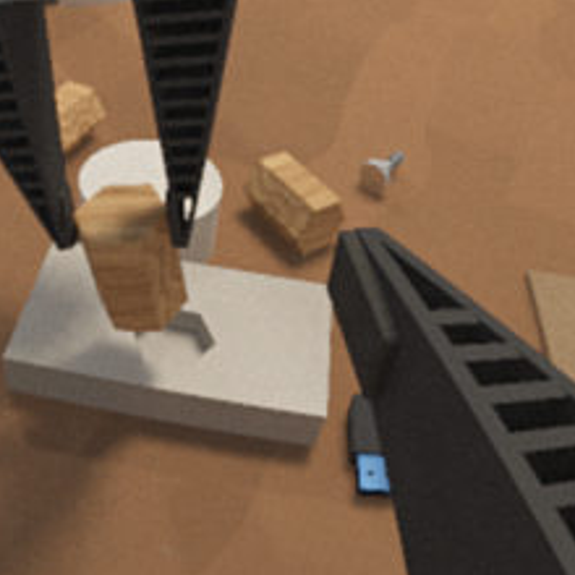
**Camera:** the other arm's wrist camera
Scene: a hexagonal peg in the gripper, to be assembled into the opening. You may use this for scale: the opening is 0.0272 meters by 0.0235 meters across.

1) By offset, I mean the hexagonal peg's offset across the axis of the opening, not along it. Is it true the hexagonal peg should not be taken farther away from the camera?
No
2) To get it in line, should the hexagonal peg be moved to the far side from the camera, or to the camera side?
To the far side from the camera, 5.7 mm.
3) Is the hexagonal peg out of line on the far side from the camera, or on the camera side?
On the camera side, 5.7 mm.
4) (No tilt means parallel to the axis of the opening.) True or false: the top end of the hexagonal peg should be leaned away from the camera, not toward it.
True
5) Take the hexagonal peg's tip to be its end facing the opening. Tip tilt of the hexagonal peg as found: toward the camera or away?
As found, the tip is tilted 5° away from the camera.
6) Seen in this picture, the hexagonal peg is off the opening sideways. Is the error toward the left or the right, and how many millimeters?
Toward the left, 9.7 mm
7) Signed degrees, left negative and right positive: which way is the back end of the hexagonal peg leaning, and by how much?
-13°
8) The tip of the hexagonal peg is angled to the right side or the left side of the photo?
It is angled to the right side.
